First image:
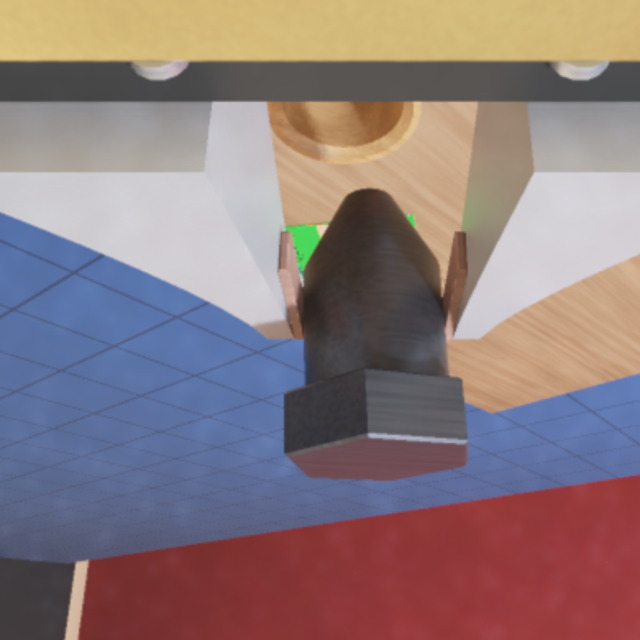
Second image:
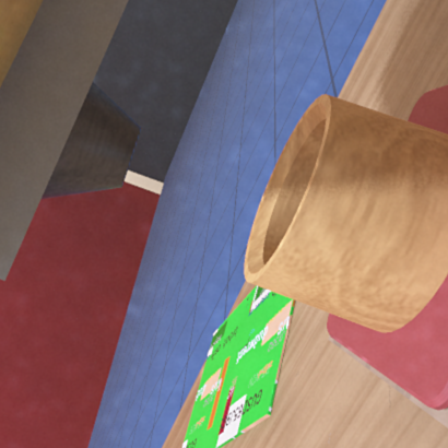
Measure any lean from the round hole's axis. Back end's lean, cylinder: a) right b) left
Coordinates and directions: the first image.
a
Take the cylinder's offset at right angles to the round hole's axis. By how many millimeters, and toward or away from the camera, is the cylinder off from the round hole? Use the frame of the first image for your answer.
2.3 mm toward the camera.
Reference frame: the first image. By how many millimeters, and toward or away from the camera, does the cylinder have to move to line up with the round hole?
2.3 mm away from the camera.
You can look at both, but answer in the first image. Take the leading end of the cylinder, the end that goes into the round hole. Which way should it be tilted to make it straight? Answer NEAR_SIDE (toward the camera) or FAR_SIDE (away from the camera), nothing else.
FAR_SIDE
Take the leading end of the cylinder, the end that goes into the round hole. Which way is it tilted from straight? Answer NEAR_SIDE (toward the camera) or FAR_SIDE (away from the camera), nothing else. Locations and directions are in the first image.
NEAR_SIDE
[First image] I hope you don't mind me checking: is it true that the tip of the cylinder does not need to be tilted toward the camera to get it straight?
Yes
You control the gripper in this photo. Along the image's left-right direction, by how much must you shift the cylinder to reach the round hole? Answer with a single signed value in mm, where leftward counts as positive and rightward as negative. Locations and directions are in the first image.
+4.8 mm
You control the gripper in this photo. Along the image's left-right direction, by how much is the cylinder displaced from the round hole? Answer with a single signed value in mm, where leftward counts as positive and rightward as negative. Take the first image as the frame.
-4.8 mm
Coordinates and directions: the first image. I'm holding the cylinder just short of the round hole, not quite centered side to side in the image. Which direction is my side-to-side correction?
Leftward.
